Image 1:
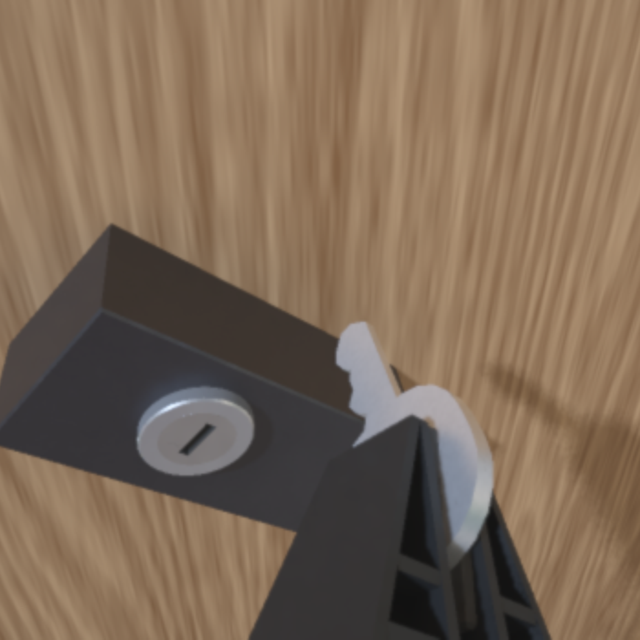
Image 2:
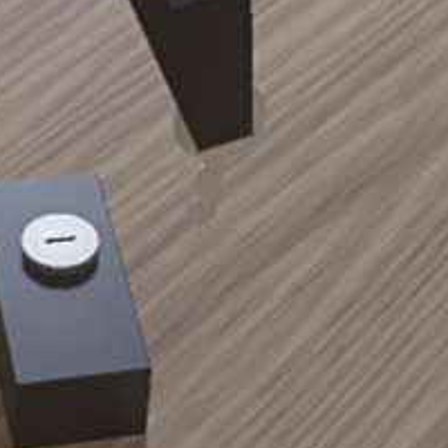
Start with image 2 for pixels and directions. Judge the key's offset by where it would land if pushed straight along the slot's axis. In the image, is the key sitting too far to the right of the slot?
Yes

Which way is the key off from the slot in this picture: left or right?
right

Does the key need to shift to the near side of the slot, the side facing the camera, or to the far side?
near

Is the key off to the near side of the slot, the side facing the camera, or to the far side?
far

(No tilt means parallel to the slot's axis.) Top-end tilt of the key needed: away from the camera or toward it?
The top end needs tilting 7° toward the camera.

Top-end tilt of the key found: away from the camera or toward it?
The top end is tilted 7° away from the camera.

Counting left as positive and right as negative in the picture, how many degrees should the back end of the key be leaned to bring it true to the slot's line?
5°
